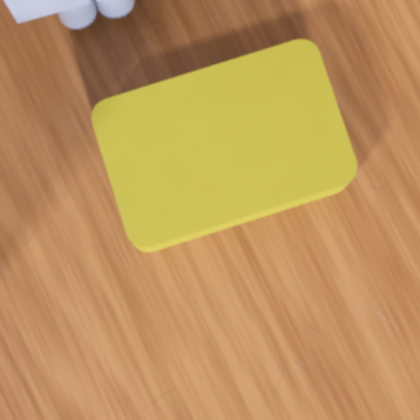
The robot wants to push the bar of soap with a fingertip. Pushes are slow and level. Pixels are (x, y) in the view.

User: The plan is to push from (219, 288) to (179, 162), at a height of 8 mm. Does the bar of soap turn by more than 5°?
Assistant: Yes.

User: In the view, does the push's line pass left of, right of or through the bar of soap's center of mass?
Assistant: Left of it

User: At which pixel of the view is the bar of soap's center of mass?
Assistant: (223, 147)
